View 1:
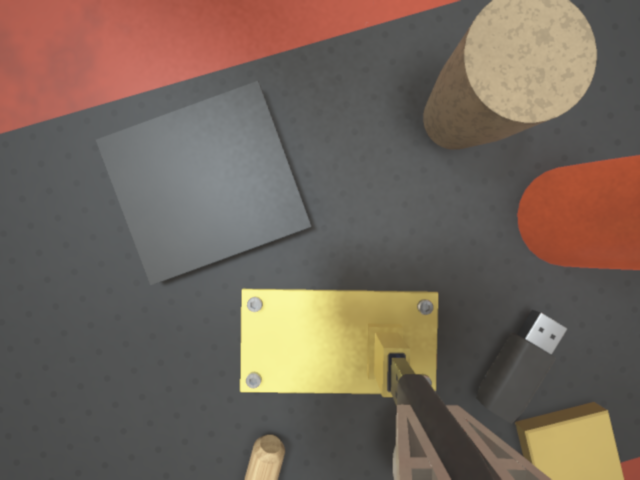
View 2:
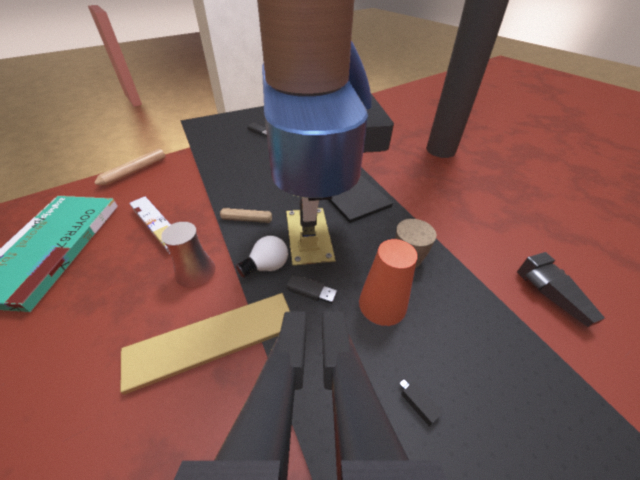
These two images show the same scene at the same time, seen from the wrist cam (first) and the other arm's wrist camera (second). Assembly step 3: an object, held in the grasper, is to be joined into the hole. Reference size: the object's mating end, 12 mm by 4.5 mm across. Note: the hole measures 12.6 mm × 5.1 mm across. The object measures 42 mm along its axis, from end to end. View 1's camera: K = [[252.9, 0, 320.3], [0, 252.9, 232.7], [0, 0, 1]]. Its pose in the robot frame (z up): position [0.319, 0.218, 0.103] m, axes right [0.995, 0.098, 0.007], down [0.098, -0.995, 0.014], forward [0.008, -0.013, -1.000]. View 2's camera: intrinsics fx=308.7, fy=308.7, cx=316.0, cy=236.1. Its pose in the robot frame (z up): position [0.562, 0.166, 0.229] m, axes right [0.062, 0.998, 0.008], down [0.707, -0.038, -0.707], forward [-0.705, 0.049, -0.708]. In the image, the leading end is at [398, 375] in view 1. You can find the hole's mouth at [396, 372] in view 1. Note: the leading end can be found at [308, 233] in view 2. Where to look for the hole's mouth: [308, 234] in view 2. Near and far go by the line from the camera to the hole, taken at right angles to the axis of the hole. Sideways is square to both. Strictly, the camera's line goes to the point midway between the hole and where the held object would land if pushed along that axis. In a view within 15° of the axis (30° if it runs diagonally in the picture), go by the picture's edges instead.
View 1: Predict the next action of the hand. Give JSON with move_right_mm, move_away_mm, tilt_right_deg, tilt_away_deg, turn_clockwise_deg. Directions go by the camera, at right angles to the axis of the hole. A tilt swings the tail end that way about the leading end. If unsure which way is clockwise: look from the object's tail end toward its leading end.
{"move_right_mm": 0.0, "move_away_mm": 0.0, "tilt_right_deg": 0, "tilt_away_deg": 0, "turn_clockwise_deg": 0}
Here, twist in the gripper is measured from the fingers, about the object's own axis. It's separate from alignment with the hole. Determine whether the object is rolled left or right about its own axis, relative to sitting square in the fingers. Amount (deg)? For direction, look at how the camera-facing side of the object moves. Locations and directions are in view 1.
0°
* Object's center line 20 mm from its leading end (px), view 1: [423, 421]
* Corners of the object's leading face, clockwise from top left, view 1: [391, 357], [405, 357], [404, 393], [390, 393]
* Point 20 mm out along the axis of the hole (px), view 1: [420, 416]
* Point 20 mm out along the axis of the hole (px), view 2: [308, 219]
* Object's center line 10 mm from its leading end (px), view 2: [308, 225]
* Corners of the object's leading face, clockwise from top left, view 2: [302, 232], [314, 230], [315, 234], [302, 235]
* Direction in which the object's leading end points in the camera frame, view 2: [-0.01, 0.70, 0.71]
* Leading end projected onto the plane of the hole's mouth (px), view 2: [308, 234]
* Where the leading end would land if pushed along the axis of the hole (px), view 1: [396, 372]
